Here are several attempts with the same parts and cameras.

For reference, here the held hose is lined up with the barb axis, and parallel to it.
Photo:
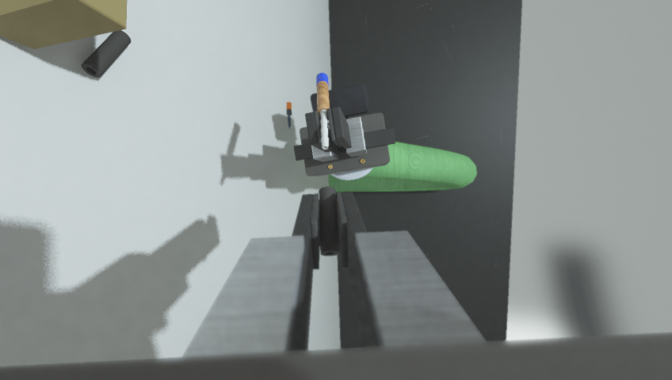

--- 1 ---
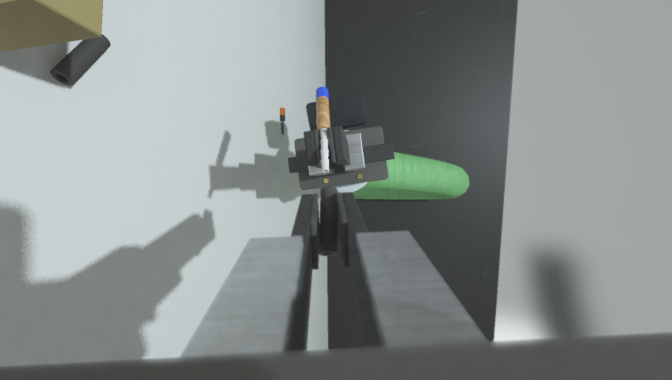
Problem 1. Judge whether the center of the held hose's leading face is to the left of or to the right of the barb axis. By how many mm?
1.6 mm right
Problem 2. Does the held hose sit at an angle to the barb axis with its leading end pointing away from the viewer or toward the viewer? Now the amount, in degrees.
1 degree toward
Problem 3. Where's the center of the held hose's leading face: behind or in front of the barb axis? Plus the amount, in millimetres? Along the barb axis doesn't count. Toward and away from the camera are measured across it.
3.5 mm behind
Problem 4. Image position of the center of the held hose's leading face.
(329, 190)
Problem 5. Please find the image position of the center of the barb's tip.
(325, 171)
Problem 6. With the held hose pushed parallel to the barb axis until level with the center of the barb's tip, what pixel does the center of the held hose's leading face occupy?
(328, 174)
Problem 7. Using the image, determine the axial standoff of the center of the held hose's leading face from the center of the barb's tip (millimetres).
10.4

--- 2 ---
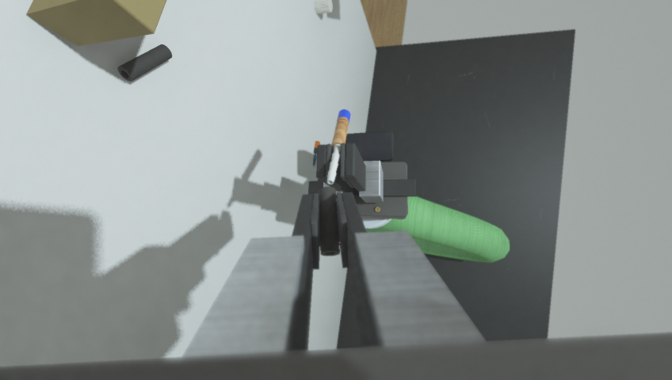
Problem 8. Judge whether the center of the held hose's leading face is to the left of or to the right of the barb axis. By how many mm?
0.7 mm left
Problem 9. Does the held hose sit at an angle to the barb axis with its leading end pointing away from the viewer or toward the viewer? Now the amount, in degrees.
9 degrees toward
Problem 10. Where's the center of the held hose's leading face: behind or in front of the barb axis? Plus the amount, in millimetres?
3.0 mm behind
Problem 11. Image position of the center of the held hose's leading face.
(327, 190)
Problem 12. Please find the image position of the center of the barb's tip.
(330, 182)
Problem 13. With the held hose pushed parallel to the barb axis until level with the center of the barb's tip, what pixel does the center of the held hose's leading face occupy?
(328, 185)
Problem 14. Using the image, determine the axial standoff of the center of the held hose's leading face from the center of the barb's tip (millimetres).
3.7

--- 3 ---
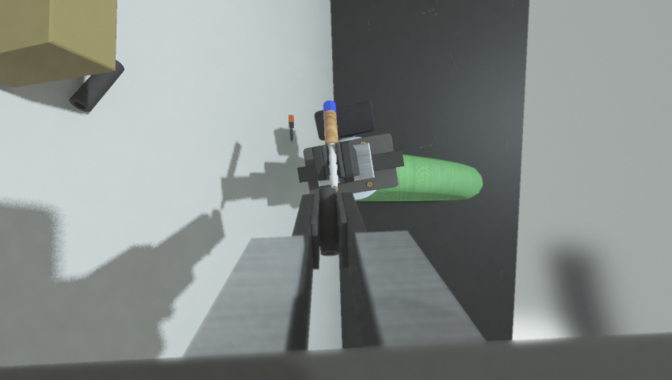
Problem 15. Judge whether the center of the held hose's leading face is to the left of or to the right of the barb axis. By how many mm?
4.1 mm left
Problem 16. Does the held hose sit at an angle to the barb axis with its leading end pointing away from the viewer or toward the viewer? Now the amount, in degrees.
0 degrees
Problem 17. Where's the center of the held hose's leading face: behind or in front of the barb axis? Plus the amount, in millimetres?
1.5 mm in front
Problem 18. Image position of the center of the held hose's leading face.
(327, 190)
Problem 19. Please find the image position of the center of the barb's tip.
(334, 187)
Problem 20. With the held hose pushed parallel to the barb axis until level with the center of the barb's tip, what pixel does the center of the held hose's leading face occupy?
(327, 186)
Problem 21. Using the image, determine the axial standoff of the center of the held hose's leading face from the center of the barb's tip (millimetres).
2.7

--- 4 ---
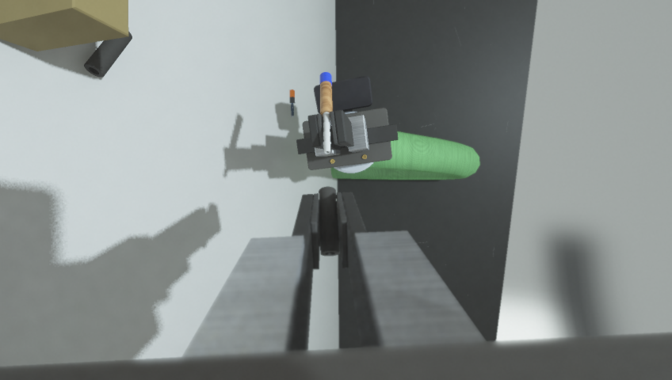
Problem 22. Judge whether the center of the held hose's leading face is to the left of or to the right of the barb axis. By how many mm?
0.4 mm left
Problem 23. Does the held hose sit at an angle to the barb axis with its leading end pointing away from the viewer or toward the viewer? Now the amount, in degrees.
4 degrees away
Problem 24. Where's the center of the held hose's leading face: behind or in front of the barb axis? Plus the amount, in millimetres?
4.6 mm in front
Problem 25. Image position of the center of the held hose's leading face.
(327, 190)
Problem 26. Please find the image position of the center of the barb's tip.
(327, 152)
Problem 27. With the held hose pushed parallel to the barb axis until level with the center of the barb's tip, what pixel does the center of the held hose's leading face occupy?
(326, 147)
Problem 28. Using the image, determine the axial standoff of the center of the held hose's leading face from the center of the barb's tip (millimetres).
27.8

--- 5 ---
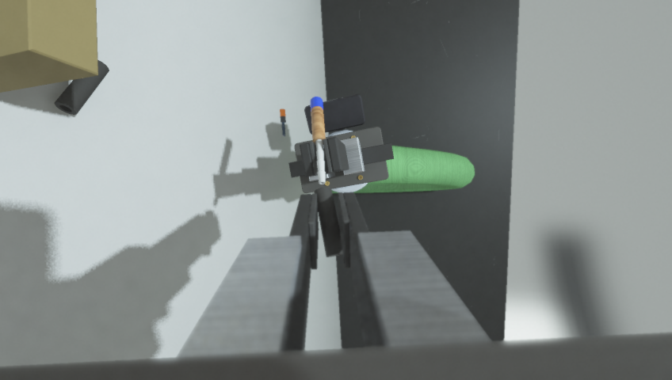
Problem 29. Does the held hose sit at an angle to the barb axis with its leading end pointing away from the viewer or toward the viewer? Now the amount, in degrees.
8 degrees toward
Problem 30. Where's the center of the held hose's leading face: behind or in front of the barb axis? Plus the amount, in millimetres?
5.1 mm in front
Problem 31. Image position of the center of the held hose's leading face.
(322, 190)
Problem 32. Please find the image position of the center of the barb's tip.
(322, 183)
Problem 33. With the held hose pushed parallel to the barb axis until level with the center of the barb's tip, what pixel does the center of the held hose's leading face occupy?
(321, 178)
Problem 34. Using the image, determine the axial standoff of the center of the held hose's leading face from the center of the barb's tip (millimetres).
7.2

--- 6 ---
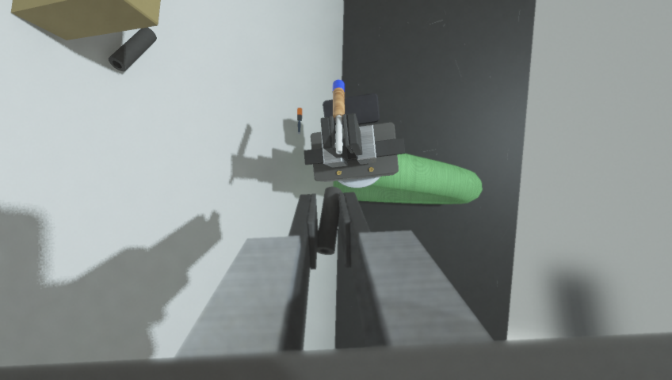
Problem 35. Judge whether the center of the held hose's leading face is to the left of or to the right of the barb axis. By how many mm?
3.4 mm left
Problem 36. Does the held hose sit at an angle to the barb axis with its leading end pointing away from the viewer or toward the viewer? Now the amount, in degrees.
4 degrees away
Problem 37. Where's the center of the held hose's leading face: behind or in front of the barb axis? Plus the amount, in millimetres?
1.1 mm in front
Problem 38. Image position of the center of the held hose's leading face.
(333, 191)
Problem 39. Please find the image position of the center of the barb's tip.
(339, 152)
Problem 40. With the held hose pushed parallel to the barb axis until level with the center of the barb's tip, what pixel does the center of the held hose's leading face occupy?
(333, 151)
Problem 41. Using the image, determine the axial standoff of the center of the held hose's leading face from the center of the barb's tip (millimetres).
28.3

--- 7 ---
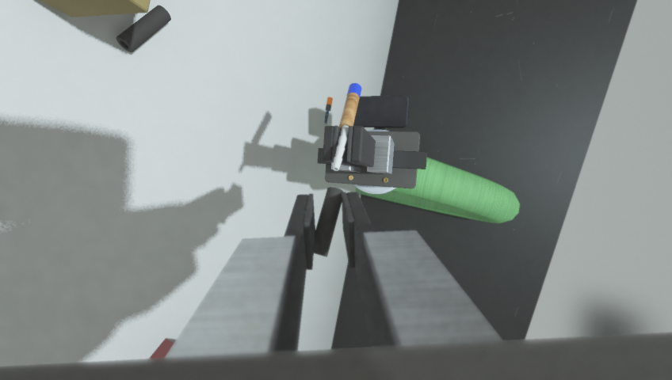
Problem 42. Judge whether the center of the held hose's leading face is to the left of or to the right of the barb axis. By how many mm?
2.8 mm right
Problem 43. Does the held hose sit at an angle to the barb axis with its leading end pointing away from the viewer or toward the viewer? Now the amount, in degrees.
11 degrees toward
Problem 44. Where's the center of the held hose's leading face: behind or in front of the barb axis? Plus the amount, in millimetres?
2.2 mm behind
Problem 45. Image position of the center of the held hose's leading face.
(336, 190)
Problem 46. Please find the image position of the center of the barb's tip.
(335, 169)
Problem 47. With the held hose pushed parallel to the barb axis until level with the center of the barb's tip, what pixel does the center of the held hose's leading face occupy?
(340, 172)
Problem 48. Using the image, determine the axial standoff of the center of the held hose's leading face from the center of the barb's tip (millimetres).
11.4
